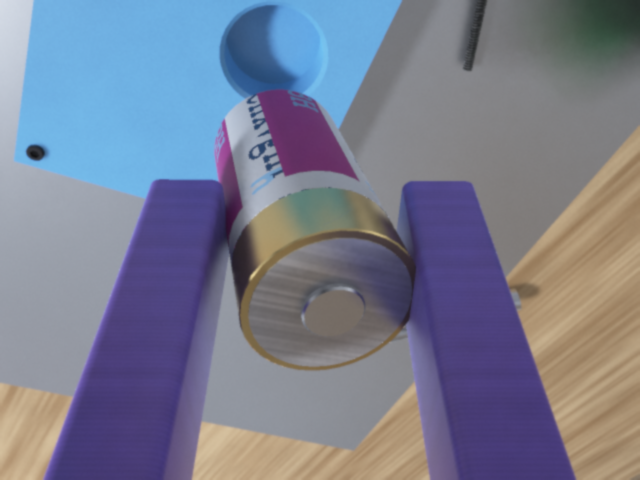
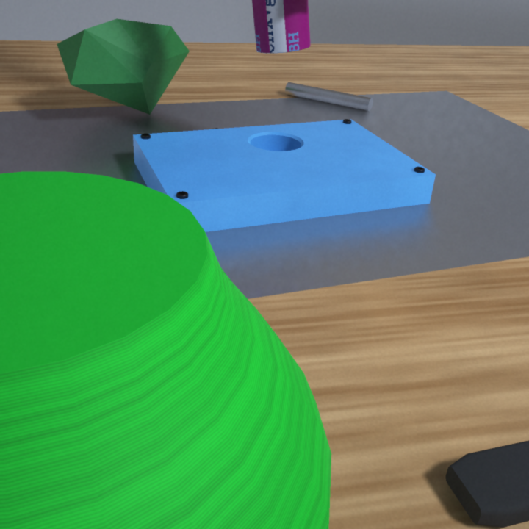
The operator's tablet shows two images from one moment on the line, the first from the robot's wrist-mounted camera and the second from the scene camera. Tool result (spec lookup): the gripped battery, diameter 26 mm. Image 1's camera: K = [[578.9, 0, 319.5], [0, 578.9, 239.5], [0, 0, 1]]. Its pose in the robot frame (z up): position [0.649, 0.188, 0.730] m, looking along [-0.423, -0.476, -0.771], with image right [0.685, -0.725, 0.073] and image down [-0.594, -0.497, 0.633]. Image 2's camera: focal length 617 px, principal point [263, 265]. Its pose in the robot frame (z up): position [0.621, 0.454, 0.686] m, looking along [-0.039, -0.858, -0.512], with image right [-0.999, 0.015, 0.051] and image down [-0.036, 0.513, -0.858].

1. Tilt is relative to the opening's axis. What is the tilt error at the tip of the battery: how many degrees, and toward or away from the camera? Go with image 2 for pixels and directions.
3° toward the camera

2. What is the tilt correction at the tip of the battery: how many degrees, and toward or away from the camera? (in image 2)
3° away from the camera
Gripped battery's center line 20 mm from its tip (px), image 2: [280, 3]
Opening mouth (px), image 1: [274, 57]
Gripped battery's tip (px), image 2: [283, 48]
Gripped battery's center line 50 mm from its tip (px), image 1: [332, 307]
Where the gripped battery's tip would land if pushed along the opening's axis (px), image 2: [277, 140]

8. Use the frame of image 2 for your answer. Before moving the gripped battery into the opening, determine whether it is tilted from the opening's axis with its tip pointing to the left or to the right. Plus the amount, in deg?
Right, 8 degrees

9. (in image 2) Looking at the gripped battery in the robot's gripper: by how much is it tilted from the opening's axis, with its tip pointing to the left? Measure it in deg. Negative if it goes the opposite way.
-8
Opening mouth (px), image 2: [275, 141]
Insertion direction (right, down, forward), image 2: [-0.05, 0.86, 0.51]
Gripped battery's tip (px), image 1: [277, 149]
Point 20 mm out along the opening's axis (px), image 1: [275, 89]
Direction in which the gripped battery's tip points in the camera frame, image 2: [0.09, 0.88, 0.46]

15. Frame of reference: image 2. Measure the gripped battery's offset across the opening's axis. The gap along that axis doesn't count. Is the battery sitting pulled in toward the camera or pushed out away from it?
Pushed out away from the camera, 0.9 mm.
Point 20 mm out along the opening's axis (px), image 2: [278, 102]
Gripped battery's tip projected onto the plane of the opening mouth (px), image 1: [274, 62]

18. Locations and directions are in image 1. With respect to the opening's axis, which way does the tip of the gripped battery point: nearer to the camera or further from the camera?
Further

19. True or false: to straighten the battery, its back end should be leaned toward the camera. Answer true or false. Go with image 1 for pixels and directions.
false

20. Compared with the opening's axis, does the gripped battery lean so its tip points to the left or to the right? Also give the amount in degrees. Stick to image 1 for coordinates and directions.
Left, 8 degrees

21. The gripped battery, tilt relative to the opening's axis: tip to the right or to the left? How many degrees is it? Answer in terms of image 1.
Left, 8 degrees
